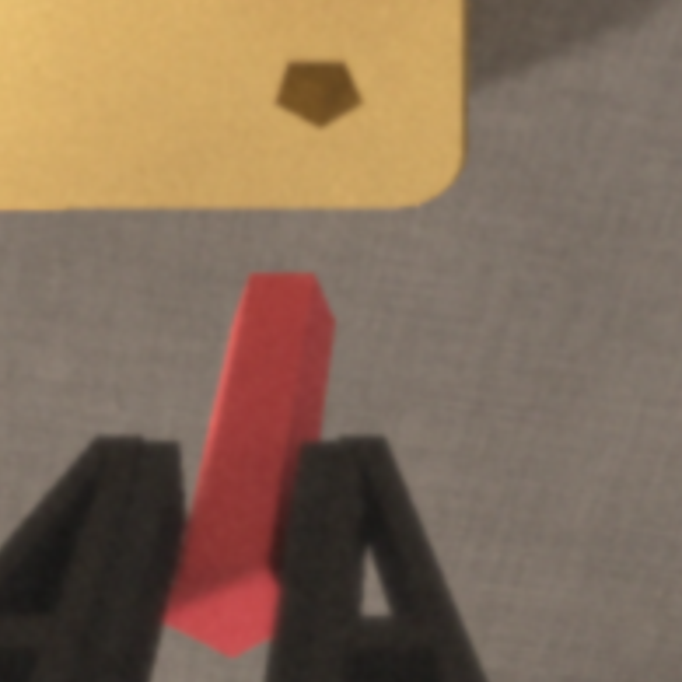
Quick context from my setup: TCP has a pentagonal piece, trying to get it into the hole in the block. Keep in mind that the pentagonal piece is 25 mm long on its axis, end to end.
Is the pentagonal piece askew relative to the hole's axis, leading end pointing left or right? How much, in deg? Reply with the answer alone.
1.1 deg right
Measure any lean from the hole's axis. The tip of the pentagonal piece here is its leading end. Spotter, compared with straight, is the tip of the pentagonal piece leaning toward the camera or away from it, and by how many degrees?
Away from the camera, 5.3°
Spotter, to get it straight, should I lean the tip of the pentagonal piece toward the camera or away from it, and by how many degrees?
Toward the camera, 5.3°
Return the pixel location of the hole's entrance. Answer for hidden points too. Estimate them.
[318, 91]
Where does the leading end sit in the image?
[284, 308]
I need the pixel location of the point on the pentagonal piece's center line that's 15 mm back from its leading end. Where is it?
[255, 466]
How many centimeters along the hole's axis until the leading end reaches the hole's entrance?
2.6 cm
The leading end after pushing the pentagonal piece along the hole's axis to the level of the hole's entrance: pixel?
[318, 89]
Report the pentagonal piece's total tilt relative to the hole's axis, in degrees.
5.4
